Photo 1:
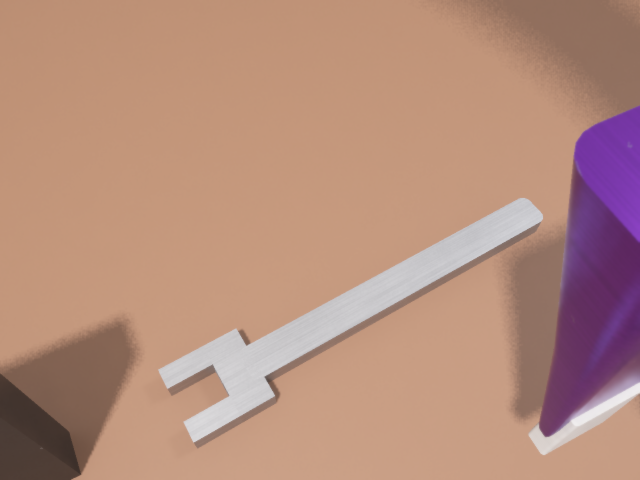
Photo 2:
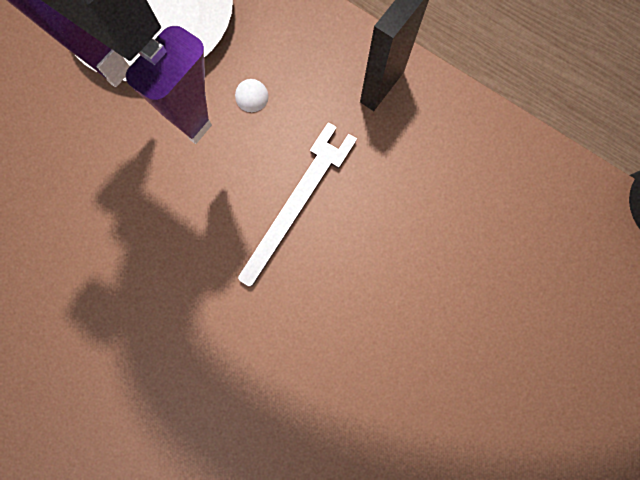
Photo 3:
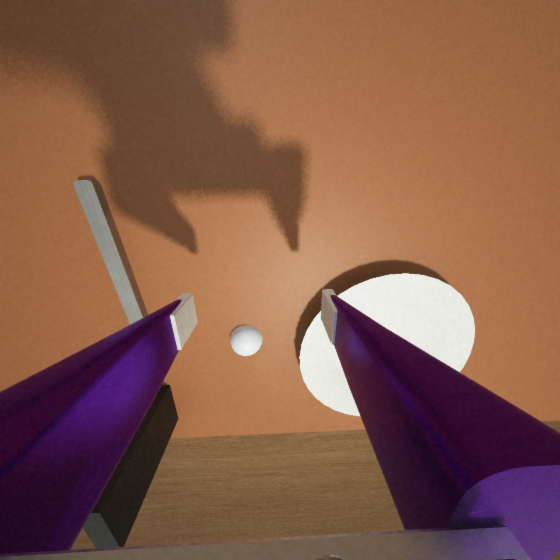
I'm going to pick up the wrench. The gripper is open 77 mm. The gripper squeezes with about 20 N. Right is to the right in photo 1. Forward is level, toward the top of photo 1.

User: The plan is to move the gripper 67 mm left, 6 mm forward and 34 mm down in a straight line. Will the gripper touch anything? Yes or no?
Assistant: No
